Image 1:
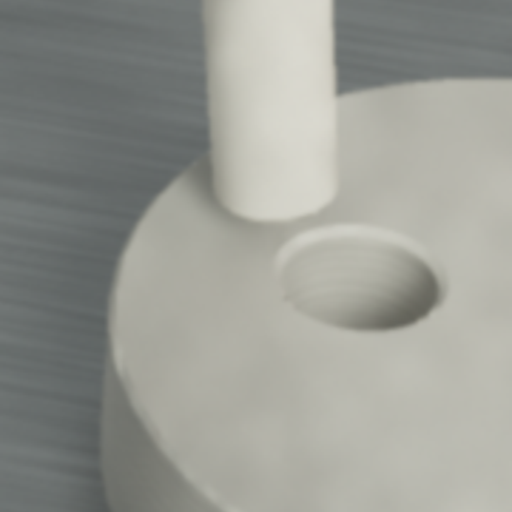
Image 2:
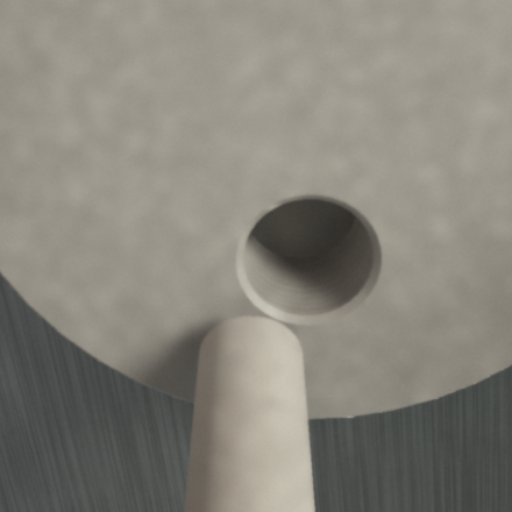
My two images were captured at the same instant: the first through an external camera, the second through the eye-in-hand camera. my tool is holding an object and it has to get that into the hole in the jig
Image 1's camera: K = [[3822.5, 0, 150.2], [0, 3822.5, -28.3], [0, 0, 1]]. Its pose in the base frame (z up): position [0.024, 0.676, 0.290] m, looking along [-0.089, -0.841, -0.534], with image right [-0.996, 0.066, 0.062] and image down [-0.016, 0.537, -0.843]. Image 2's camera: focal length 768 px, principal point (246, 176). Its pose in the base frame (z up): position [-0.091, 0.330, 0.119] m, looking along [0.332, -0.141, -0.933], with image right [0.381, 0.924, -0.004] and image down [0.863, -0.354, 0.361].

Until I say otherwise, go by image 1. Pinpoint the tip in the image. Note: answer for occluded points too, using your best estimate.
(276, 192)

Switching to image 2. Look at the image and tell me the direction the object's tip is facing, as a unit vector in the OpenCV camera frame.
[0.01, -0.48, 0.88]

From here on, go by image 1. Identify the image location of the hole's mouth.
(360, 277)

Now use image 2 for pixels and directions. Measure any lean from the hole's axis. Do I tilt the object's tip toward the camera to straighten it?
No.

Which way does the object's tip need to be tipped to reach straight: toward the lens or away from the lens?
Away from the lens, by 7°.

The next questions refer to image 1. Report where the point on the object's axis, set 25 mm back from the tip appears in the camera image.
(267, 12)

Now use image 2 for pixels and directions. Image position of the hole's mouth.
(308, 262)

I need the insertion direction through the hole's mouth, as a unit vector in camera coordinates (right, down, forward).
[0.00, -0.36, 0.93]

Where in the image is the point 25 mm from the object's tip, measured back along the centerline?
(249, 497)

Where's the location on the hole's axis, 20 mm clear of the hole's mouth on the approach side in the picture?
(320, 340)

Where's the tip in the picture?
(250, 352)

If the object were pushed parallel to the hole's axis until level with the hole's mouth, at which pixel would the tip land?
(250, 340)

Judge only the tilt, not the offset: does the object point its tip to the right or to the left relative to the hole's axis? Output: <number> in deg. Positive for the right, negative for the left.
+1

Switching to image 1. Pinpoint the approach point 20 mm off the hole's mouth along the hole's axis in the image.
(376, 137)

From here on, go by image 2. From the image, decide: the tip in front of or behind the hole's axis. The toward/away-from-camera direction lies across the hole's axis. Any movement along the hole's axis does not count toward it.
Behind

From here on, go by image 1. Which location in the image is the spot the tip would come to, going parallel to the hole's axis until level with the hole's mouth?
(274, 212)

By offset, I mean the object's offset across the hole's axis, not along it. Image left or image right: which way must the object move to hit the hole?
Image right
